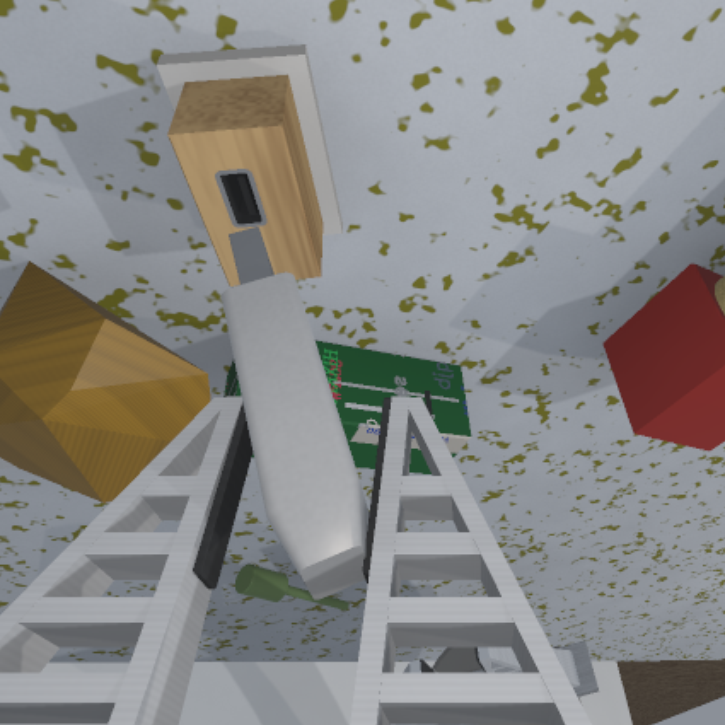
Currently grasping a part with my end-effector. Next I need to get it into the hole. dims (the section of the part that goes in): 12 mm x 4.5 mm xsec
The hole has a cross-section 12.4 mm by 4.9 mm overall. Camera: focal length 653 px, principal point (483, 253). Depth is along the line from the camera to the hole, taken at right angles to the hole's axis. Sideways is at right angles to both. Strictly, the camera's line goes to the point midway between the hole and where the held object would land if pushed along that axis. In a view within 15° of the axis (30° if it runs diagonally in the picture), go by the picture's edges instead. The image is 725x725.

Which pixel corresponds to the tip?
(253, 257)
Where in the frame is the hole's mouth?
(242, 199)
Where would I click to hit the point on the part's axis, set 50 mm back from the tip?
(333, 559)
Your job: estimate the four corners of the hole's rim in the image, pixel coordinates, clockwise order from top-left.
(219, 174), (246, 172), (262, 222), (237, 224)
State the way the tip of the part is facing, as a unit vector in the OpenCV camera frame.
[-0.40, -0.65, 0.65]
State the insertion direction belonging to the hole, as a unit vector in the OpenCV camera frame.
[-0.15, -0.70, 0.70]
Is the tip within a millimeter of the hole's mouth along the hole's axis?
no
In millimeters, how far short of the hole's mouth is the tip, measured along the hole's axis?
25.2 mm
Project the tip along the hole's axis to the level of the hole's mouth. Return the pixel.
(266, 160)
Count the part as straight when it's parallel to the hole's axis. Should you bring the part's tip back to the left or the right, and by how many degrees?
The right, 14°
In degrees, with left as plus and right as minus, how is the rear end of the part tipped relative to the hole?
-14°
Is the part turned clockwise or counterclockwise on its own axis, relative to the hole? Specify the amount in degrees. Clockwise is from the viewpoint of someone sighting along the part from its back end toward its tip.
0 deg
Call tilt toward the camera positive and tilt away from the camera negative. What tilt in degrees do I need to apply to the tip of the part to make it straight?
+6°
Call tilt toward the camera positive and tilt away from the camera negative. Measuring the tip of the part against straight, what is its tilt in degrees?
-6°
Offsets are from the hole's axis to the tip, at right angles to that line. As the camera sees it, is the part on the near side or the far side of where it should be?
the near side
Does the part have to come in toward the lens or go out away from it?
out
